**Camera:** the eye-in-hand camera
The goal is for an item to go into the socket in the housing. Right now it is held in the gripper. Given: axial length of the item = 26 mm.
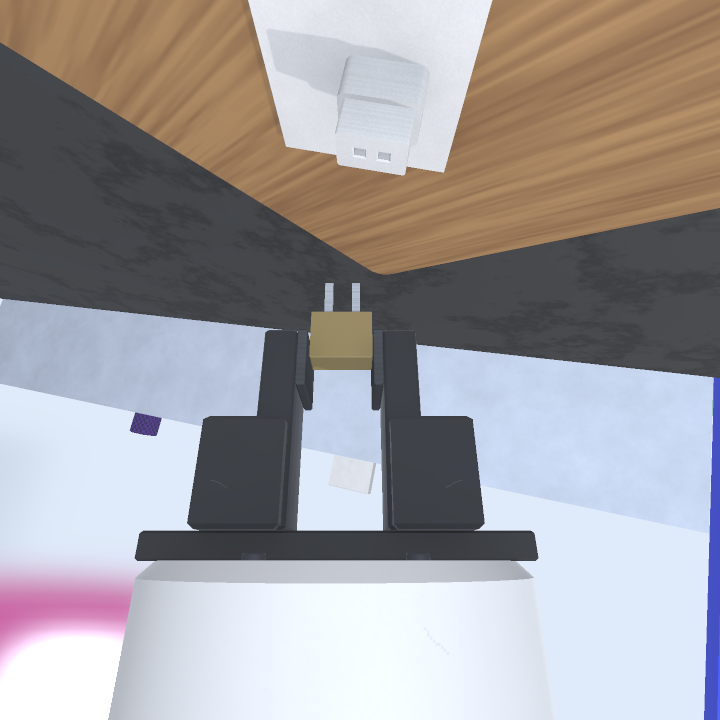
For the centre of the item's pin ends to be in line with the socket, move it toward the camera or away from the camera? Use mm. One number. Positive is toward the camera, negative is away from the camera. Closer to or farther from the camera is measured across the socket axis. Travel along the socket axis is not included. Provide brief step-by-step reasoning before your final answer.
Tip at (342, 285), socket at (371, 155)
Gap along the axis ≈ 45.4 mm
Pushed straight in, it lands at (371, 155)
Its miss has a component of 0.4 px away from the camera
Scale that way ≈ 2.02 px/mm
Offset = 0.4 / 2.02 = 0.2 mm
So: +0.2
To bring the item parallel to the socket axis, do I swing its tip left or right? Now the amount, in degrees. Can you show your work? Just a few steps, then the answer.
Tip at (342, 285)
20 mm back along its center line: (341, 344)
If it were straight, that would be at (328, 348)
The difference has a component of 11.4 px right
At about 3.47 px/mm, that's 11.4 / 3.47 = 3.3 mm
Its back end leans asin(3.3 / 20) = 9° that way, so its tip points left
So: right, 9°
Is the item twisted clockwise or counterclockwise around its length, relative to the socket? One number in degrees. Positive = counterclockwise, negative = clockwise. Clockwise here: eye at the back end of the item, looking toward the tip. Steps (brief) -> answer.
Across its tip, its midline runs from (325, 285) to (359, 285)
Matched to the socket, that would run from (325, 285) to (359, 285)
So it's rolled about 0°
So: 0
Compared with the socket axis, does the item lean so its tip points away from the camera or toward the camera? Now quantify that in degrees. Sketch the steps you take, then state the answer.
If it were straight, the item would be seen about 69° from end-on
It's seen about 55° from end-on
Its back end leans 69 - 55 = 14° toward the camera, so its tip points away from the camera
So: away, 14°
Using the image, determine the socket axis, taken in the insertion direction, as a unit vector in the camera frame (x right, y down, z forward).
[0.20, -0.96, 0.20]
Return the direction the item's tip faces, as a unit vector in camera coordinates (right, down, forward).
[0.00, -0.91, 0.43]
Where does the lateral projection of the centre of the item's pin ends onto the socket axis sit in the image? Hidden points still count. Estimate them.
(342, 284)
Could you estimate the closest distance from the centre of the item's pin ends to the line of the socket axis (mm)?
0.2 mm
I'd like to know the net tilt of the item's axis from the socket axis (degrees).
17°
